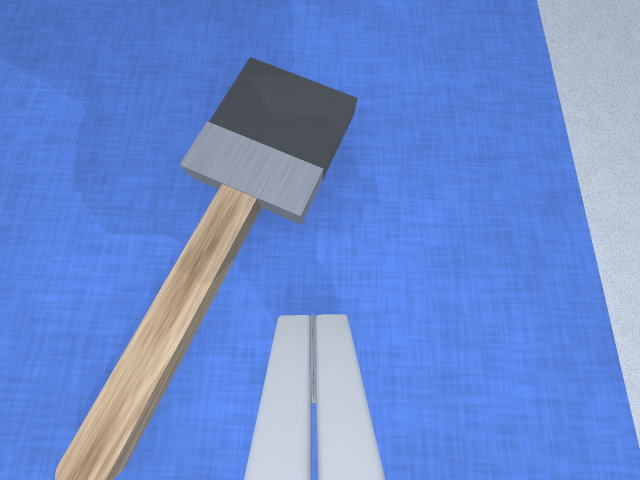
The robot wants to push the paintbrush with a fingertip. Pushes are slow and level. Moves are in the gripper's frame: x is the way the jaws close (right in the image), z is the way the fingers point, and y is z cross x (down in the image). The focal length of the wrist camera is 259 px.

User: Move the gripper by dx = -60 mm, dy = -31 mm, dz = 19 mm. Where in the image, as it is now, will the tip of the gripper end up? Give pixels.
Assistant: (178, 246)

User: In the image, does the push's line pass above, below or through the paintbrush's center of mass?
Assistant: Below it

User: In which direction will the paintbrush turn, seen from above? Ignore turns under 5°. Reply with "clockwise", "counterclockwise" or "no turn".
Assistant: clockwise

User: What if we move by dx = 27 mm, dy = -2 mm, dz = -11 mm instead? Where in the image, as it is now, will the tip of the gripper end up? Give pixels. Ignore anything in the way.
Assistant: (382, 339)

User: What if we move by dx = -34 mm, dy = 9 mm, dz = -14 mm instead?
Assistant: (223, 373)
